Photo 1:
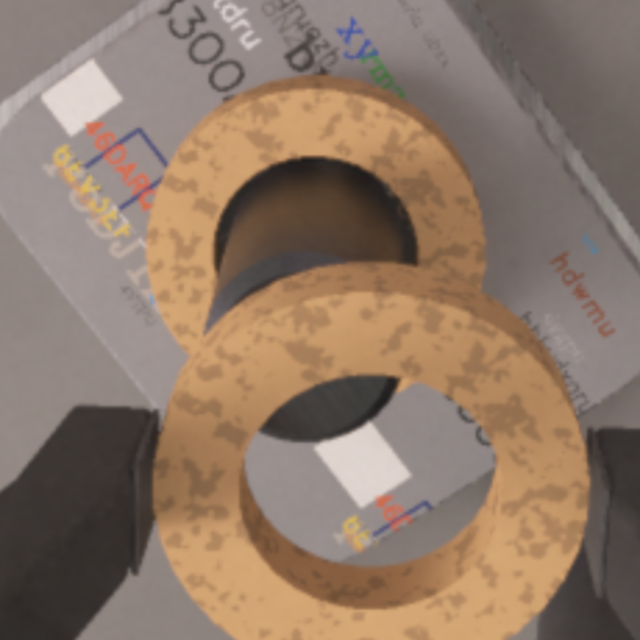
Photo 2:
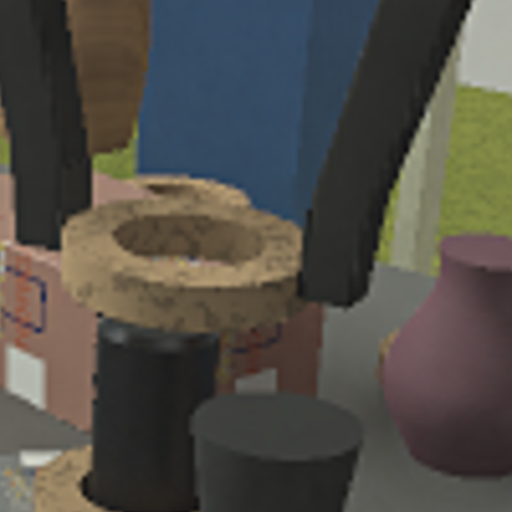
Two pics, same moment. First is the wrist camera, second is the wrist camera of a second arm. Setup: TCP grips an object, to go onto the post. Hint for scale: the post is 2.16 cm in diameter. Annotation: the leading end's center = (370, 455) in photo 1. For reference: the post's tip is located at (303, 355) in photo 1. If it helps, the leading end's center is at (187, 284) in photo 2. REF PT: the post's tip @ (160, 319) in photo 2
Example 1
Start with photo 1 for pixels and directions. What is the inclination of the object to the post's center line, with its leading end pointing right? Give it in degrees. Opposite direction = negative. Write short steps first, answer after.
Leading end at (370, 455)
10 mm back along its center line: (370, 505)
If it were straight, that would be at (369, 502)
The difference has a component of 1.4 px right
At about 10.63 px/mm, that's 1.4 / 10.63 = 0.1 mm
Its rear end leans asin(0.1 / 10) = 1° that way, so its leading end points left
So: -1

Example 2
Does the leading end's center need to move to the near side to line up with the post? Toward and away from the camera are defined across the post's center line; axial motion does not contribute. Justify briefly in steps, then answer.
Photo 1: leading end at (370, 455), post at (303, 355)
Photo 2: leading end at (187, 284), post at (160, 319)
Let g be the gap along the axis, d the offset away from photo 1's camera, and s the offset to the right in photo 1
s ≈ 7.4 mm
In photo 1 it looks 9.1 mm out along the axis: 0.38 g + 0.92 d - 0.05 s = 9.1
In photo 2 it looks 6.1 mm out along the axis: 0.94 g - 0.31 d - 0.14 s = 6.1
Solving: g = 9.7 mm, d = 6.3 mm
So: yes
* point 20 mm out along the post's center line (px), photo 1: (294, 436)
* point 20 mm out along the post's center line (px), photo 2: (167, 207)
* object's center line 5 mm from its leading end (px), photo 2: (189, 255)
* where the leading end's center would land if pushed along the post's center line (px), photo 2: (183, 339)
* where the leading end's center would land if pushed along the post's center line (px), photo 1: (370, 415)

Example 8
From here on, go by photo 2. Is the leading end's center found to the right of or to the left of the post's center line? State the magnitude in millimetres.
right, 4.2 mm
